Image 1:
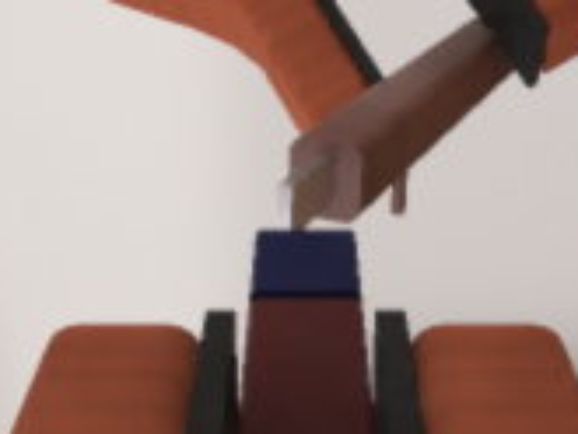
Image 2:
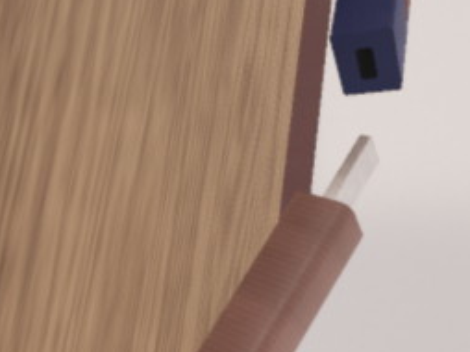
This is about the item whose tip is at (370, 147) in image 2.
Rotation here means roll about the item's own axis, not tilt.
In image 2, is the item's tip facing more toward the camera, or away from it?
away
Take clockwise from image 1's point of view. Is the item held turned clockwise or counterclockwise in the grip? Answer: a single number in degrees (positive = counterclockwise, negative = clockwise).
-34
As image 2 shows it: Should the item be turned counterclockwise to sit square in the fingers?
no
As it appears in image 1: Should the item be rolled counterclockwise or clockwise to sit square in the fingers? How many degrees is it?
counterclockwise, 34 deg
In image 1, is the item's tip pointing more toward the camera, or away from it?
toward
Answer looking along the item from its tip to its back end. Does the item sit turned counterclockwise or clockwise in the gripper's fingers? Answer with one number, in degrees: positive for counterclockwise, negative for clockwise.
-34
